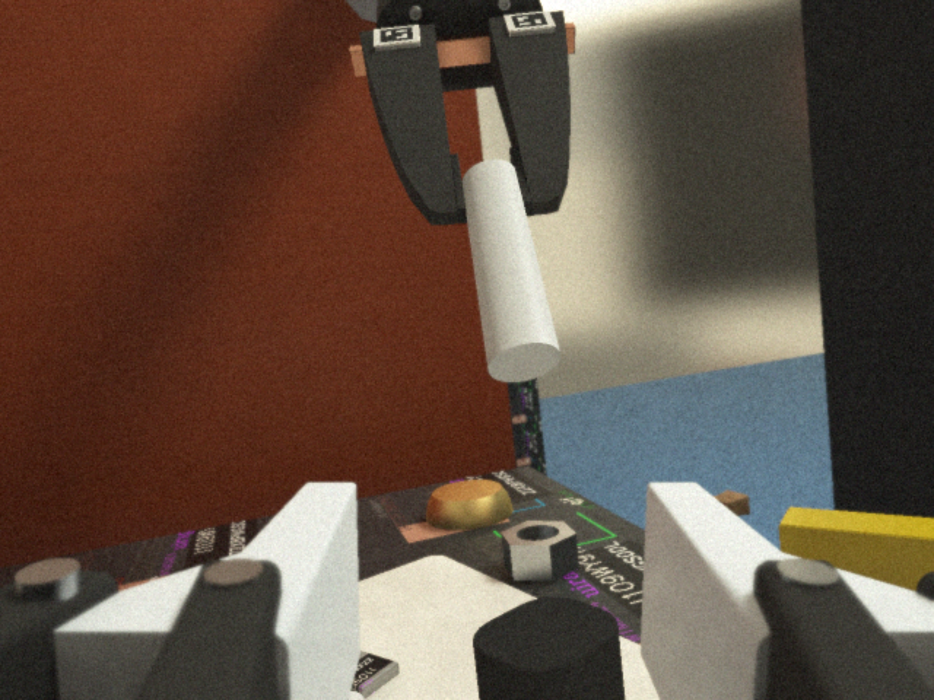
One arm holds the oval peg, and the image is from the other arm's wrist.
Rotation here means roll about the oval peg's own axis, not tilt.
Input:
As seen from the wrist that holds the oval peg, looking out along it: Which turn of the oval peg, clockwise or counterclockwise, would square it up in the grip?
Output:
Counterclockwise

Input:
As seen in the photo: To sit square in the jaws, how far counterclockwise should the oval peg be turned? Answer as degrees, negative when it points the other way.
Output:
-14.3

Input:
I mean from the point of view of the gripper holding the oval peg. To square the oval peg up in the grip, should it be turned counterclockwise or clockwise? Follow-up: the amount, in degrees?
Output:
Counterclockwise, 14.3°
